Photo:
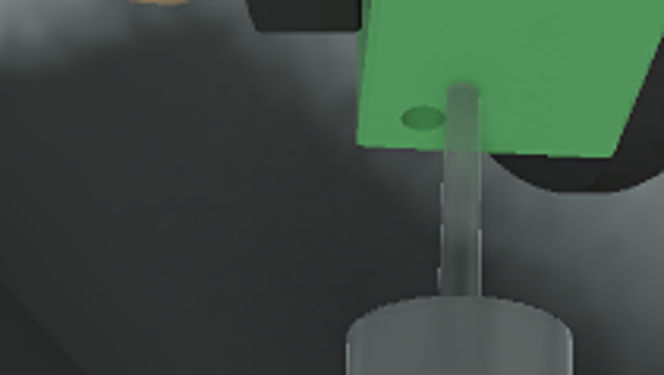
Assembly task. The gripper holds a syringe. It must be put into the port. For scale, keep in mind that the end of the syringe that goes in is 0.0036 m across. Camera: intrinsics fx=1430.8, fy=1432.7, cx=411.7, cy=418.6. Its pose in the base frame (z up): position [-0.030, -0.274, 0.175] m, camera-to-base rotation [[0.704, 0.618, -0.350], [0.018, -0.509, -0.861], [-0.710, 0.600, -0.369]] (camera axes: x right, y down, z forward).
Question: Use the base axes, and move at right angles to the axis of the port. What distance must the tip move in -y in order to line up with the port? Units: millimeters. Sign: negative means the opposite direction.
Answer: 4.4
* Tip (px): (462, 91)

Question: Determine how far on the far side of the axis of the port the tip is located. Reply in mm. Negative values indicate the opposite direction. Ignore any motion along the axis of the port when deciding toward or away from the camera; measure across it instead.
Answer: -4.3

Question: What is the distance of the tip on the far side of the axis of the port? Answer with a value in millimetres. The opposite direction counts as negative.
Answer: -4.3

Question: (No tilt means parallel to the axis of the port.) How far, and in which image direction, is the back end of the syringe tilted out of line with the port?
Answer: 2° to the left

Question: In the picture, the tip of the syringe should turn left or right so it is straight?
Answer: left
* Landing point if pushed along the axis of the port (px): (462, 89)
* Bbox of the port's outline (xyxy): [401, 106, 445, 130]
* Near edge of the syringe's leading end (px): (462, 82)
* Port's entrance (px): (423, 118)

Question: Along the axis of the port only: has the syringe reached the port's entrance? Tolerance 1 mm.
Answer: Yes
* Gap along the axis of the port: 0.2 mm

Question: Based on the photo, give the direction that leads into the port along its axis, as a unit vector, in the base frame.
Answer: [-0.71, 0.15, -0.69]

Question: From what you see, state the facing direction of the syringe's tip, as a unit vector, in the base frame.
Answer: [-0.68, 0.18, -0.71]

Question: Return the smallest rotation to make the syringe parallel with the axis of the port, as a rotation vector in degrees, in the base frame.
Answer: [-1, 1, 1]
